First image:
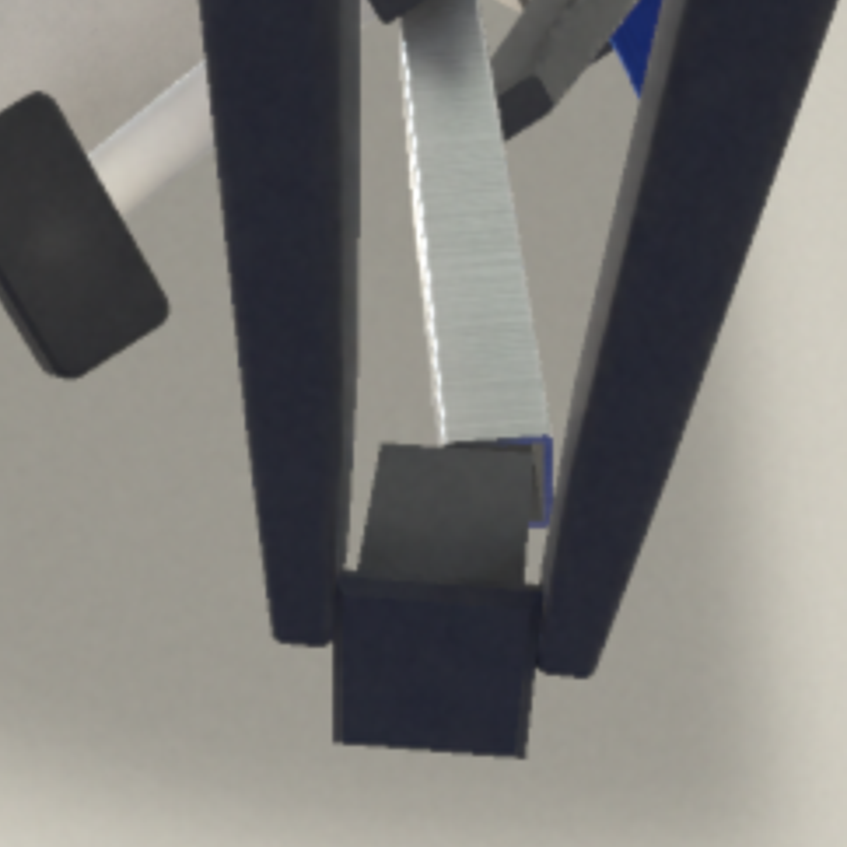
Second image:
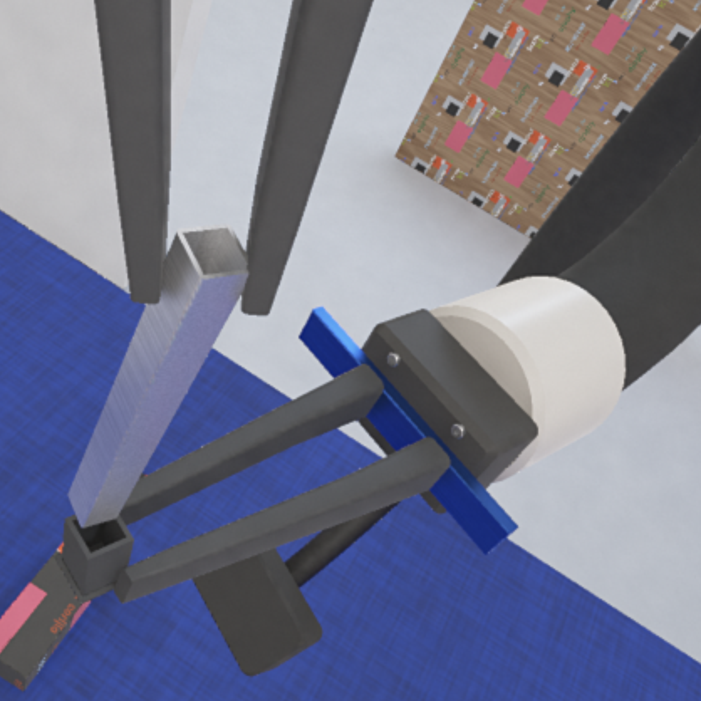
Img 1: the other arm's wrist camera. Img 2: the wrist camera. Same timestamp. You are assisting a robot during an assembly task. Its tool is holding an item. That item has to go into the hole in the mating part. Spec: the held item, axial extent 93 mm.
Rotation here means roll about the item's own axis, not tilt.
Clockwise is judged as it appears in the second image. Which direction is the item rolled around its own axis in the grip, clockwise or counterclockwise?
Counterclockwise

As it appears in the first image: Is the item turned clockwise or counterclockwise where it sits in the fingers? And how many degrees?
Clockwise, 29.8°

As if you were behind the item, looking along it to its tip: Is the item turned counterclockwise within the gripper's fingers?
Yes
